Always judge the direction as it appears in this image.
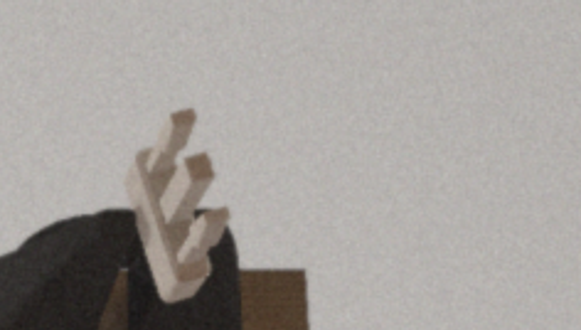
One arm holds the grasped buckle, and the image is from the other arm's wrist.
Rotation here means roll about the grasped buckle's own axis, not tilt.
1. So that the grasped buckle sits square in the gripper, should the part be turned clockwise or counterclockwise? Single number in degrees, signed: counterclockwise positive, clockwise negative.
-16
